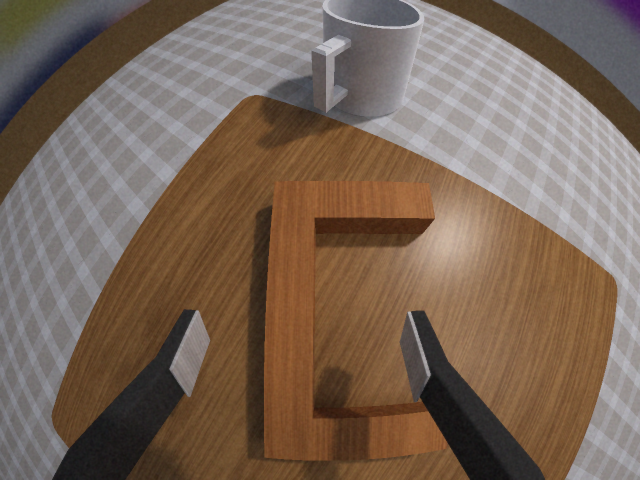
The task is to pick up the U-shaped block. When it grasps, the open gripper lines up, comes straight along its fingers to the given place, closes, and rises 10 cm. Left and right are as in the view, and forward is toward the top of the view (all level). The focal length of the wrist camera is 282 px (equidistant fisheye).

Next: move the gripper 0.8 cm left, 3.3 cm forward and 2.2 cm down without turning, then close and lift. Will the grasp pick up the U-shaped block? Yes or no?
Yes

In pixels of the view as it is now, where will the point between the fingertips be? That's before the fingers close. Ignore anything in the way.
(291, 268)

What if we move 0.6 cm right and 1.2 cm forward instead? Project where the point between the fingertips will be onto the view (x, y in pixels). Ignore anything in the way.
(315, 302)

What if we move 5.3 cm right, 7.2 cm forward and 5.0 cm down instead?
(388, 222)

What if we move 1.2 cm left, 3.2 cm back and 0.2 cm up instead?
(270, 403)

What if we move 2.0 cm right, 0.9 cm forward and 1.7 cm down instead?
(344, 314)
